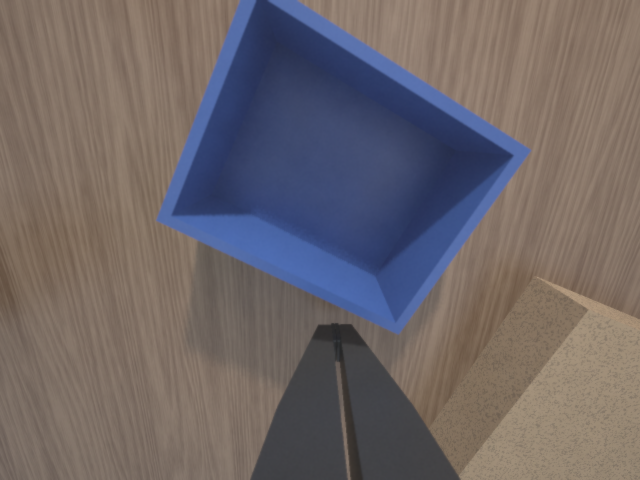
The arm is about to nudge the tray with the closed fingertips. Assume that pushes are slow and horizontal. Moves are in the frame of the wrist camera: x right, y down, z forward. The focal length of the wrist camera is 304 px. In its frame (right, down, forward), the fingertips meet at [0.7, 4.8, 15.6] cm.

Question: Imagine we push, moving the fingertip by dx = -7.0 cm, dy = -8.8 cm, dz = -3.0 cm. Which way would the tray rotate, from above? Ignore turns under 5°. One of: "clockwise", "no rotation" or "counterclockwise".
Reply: clockwise
